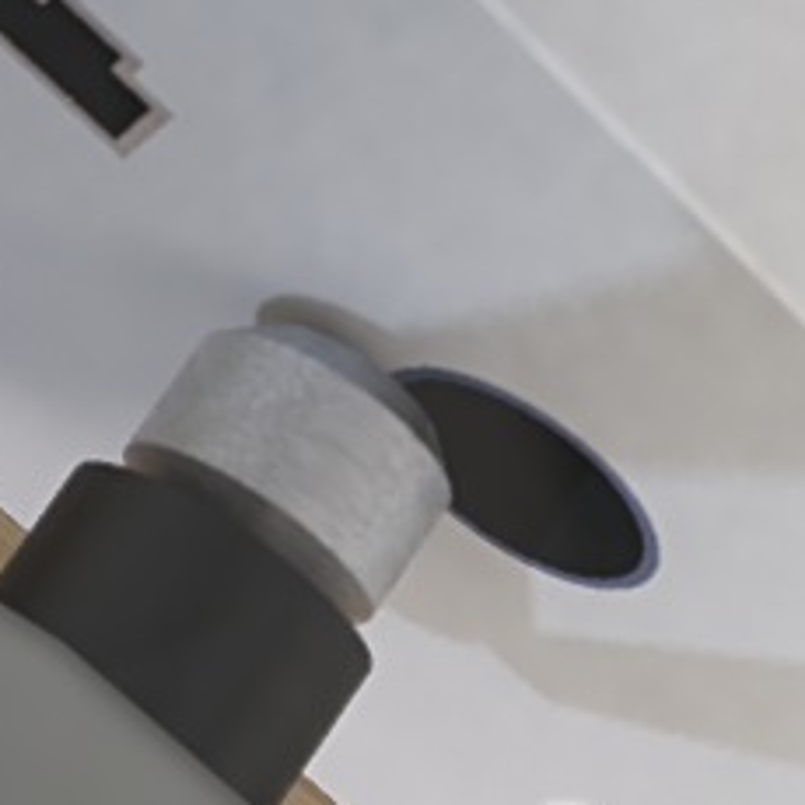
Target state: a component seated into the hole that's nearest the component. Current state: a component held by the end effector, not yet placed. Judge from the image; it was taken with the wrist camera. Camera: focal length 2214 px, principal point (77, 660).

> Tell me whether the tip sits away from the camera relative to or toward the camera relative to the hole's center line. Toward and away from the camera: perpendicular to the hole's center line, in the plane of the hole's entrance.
Toward
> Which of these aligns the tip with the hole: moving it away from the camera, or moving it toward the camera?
Away
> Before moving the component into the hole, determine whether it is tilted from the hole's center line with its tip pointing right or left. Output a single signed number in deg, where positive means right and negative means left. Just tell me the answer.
-3
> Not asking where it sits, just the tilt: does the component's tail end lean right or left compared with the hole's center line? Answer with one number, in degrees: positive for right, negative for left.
3
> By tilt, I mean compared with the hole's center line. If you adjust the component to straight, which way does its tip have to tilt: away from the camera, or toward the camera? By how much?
Away from the camera, 4 degrees
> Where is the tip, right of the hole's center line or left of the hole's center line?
Left
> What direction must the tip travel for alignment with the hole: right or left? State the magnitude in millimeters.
11.6 mm right
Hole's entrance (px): (513, 481)
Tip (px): (347, 390)
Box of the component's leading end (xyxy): [261, 324, 435, 454]
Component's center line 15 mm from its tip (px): (212, 584)
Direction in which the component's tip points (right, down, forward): [0.57, -0.80, 0.17]
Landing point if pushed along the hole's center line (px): (367, 364)
